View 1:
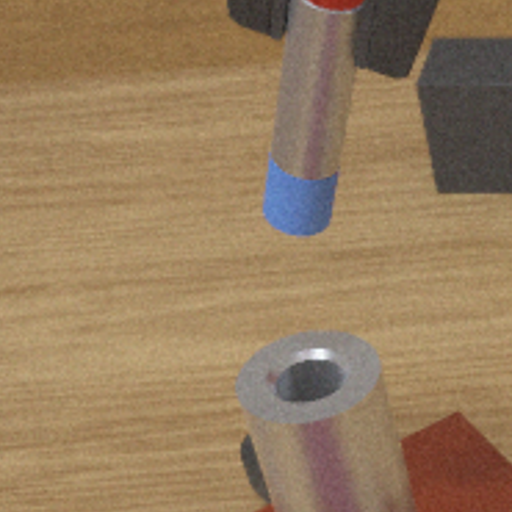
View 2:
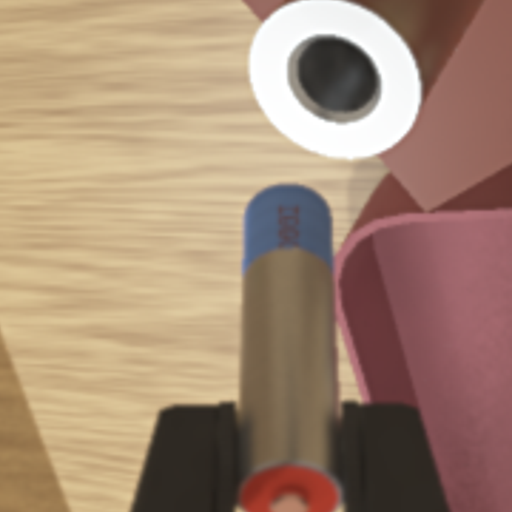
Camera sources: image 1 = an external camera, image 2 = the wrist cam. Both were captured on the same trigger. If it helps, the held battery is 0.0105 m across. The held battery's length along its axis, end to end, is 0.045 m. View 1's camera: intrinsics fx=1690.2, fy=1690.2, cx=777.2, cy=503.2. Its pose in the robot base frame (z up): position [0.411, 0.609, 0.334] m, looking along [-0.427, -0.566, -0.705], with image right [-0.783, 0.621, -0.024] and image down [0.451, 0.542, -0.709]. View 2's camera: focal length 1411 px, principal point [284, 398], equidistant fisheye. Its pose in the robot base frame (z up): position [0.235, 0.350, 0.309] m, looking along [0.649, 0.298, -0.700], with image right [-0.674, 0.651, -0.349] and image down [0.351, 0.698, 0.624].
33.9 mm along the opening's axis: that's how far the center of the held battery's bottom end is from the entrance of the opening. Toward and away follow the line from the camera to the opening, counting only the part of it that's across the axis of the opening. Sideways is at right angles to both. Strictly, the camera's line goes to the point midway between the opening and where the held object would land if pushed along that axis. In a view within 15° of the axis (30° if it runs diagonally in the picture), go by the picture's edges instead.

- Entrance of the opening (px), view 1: [308, 375]
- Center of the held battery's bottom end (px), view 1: [297, 214]
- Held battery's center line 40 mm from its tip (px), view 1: [328, 10]
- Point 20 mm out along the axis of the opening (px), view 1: [281, 283]
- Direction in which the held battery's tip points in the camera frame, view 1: [-0.32, 0.60, 0.74]
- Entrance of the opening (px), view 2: [333, 79]
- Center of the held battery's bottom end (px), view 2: [287, 216]
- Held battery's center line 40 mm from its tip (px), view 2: [289, 468]
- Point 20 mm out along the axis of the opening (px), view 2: [283, 150]
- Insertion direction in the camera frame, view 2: [0.35, -0.62, 0.70]
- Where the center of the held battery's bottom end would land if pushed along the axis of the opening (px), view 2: [373, 87]
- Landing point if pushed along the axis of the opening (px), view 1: [340, 376]
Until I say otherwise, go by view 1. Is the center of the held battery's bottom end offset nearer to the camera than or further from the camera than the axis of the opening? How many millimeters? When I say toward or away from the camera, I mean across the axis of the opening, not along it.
Nearer, 3 mm
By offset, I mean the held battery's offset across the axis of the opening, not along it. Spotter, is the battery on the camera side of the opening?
Yes
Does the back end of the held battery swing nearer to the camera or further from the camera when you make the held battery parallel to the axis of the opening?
Further
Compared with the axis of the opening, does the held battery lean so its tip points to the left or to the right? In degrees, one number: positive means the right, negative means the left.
-17
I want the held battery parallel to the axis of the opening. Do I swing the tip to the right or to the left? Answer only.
Right
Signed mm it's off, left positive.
-5 mm
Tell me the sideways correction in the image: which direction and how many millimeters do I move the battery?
Left, 5 mm
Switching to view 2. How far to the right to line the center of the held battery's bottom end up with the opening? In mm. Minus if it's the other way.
-5
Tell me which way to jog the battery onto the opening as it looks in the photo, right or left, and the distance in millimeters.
Left, 5 millimeters
